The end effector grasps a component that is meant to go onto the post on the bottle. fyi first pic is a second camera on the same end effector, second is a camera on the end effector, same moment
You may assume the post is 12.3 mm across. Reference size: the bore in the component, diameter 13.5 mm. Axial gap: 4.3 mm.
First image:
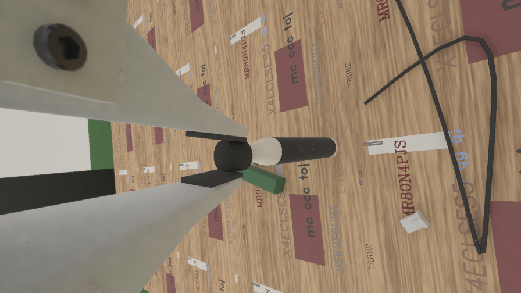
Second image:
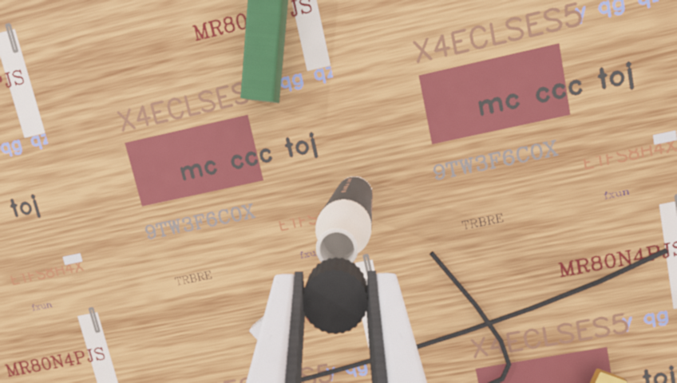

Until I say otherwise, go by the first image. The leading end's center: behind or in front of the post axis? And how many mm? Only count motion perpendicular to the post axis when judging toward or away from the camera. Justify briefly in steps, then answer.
The first image: leading end at (242, 155), post at (236, 153)
The second image: leading end at (336, 286), post at (336, 249)
Let g be the gap along the axis, d the offset away from the first image's camera, and s the offset downward in the first image
s ≈ 1.5 mm
In the first image it looks -3.1 mm out along the axis: 0.75 g + 0.66 d = -3.1
In the second image it looks 10.1 mm out along the axis: 0.26 g - 0.86 d + 0.45 s = 10.1
Solving: g = 4.4 mm, d = -9.6 mm
Answer: in front, 9.6 mm
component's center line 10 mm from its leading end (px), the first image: (228, 155)
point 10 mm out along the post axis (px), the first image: (223, 154)
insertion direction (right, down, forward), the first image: [0.67, -0.03, 0.74]
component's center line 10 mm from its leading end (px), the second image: (335, 297)
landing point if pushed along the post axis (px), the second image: (337, 281)
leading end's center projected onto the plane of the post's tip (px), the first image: (247, 155)

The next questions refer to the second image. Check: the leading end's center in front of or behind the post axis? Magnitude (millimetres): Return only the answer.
behind, 9.4 mm

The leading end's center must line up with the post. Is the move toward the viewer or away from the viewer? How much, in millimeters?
toward, 9.4 mm

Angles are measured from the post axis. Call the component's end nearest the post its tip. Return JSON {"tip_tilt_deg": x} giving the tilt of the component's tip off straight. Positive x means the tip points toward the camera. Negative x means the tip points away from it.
{"tip_tilt_deg": -2}

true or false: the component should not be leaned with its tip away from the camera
true
